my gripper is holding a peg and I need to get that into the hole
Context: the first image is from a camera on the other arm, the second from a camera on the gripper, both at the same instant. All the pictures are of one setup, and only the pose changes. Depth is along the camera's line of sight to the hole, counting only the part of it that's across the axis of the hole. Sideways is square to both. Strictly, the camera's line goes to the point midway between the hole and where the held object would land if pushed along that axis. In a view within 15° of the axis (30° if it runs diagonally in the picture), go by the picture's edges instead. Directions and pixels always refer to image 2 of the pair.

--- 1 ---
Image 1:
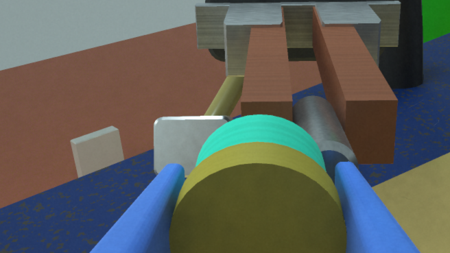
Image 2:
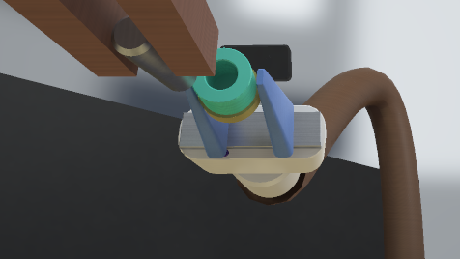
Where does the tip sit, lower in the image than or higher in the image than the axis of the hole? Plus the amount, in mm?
Lower, 4.1 mm
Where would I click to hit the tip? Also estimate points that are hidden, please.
(181, 76)
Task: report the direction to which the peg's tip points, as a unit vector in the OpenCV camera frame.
[-0.02, 0.25, 0.97]

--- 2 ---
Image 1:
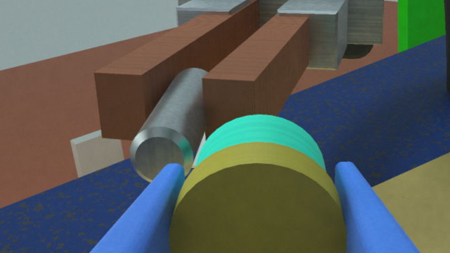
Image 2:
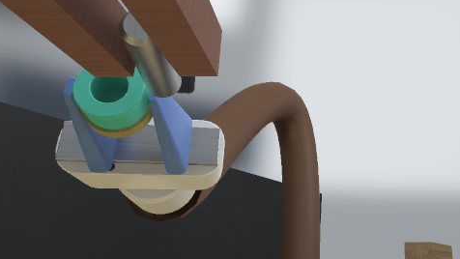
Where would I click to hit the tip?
(164, 83)
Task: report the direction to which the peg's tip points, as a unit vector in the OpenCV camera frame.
[-0.21, 0.37, 0.91]

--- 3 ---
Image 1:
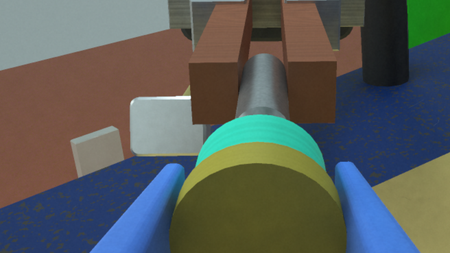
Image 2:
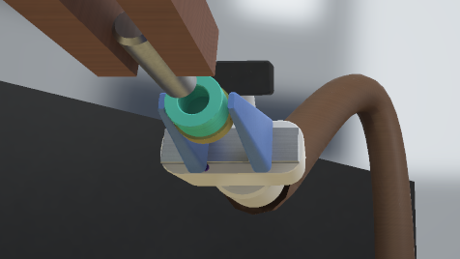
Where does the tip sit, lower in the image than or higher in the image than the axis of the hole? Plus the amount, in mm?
0.0 mm
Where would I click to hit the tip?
(181, 83)
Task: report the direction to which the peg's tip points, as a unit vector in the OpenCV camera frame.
[-0.01, 0.38, 0.93]

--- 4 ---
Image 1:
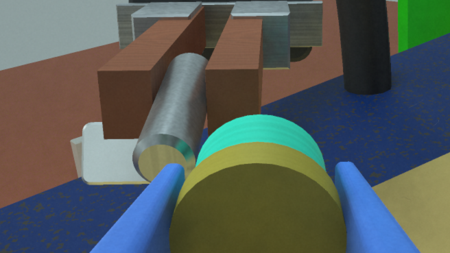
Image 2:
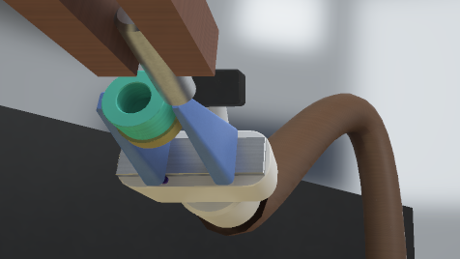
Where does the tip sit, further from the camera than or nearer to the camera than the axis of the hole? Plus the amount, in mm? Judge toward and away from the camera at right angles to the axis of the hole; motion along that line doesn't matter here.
Nearer, 15.4 mm
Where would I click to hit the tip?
(179, 93)
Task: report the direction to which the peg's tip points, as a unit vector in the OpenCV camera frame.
[0.00, 0.54, 0.84]

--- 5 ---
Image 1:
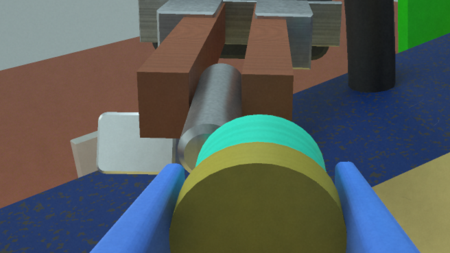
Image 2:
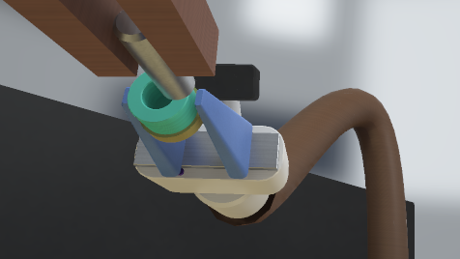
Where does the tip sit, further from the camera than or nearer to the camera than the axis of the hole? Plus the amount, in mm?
Nearer, 8.5 mm
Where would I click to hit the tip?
(179, 86)
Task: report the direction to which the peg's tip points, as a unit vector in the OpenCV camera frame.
[-0.03, 0.42, 0.91]

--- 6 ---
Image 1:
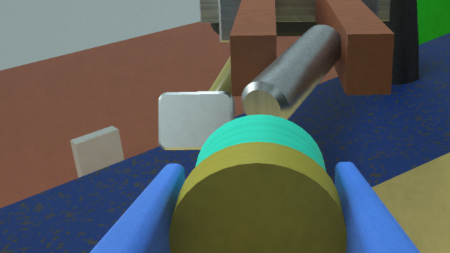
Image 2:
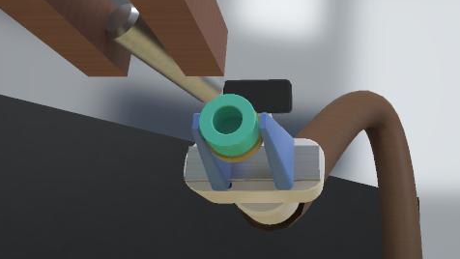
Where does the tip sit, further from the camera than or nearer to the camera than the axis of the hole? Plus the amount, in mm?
Further, 1.8 mm
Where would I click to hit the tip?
(213, 89)
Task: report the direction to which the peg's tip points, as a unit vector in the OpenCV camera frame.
[0.41, 0.47, 0.78]
